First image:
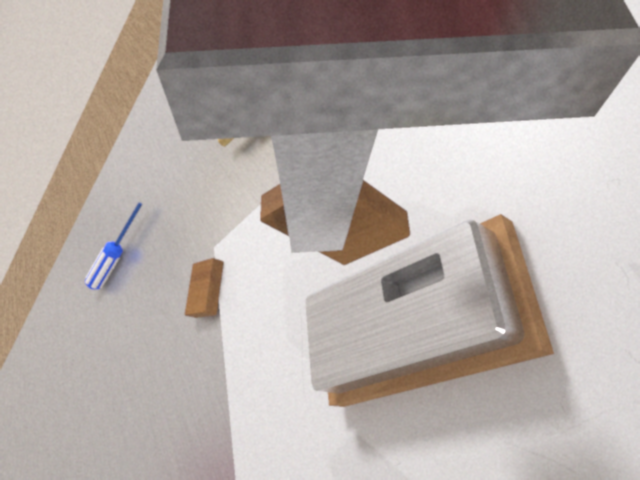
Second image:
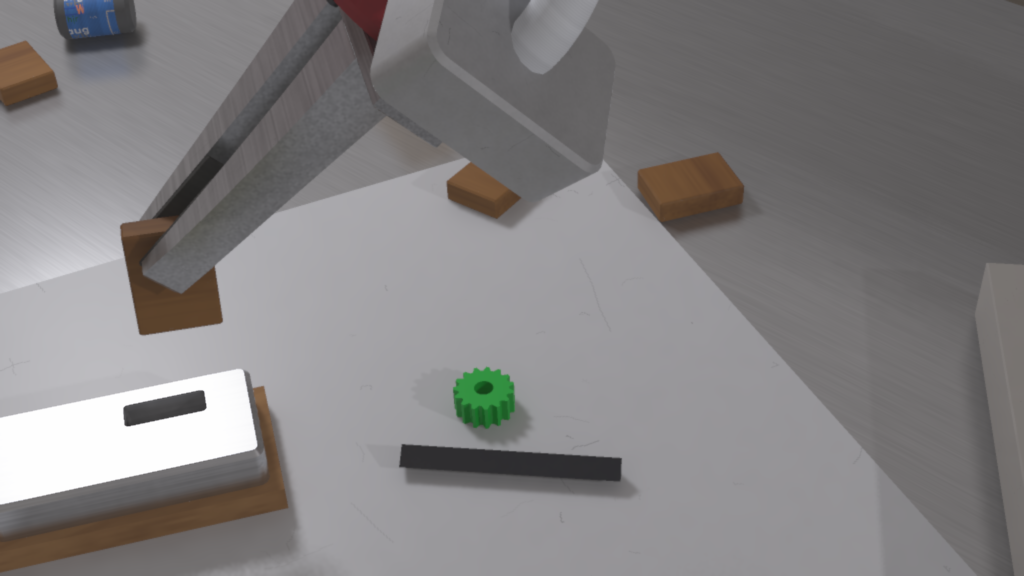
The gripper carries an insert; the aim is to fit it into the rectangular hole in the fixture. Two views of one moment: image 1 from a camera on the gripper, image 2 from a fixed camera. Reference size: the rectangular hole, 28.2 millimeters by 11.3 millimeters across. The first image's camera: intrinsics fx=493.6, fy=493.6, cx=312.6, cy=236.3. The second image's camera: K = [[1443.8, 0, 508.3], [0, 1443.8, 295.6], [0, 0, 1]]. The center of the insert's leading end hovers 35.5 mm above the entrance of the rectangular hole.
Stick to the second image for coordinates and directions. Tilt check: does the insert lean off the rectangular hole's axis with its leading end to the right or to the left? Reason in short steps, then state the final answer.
Leading end at (180, 322)
30 mm back along its center line: (167, 245)
If it were straight, that would be at (162, 250)
The difference has a component of 6.2 px to the right
At about 3.26 px/mm, that's 6.2 / 3.26 = 1.9 mm
Its back end leans asin(1.9 / 30) = 4° that way, so its leading end points to the left
So: left
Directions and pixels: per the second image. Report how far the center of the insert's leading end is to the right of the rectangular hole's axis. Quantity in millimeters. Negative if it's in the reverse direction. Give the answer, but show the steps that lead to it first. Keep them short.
Leading end at (180, 322), rectangular hole at (164, 408)
Gap along the axis ≈ 35.5 mm
Pushed straight in, it lands at (200, 399)
Its miss has a component of 36.4 px to the right
Scale that way ≈ 3.01 px/mm
Offset = 36.4 / 3.01 = 12.1 mm
So: 12.1
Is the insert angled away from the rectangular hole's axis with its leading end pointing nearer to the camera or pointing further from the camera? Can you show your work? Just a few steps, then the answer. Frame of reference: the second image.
If it were straight, the insert would be seen about 50° from end-on
It's seen about 55° from end-on
Its back end leans 55 - 50 = 5° further from the camera, so its leading end points nearer to the camera
So: nearer
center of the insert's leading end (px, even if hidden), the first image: (375, 239)
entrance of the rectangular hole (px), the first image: (410, 278)
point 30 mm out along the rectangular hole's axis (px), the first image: (358, 258)
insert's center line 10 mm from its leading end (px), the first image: (355, 227)
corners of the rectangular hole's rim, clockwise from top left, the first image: (380, 277), (439, 251), (445, 279), (384, 303)
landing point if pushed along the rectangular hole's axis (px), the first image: (437, 266)
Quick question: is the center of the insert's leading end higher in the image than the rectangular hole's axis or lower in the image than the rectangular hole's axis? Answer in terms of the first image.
higher
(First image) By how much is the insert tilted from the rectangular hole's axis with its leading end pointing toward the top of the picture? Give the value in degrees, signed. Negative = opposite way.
-6
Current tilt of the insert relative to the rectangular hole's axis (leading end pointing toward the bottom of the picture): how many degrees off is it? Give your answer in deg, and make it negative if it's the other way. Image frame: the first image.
6
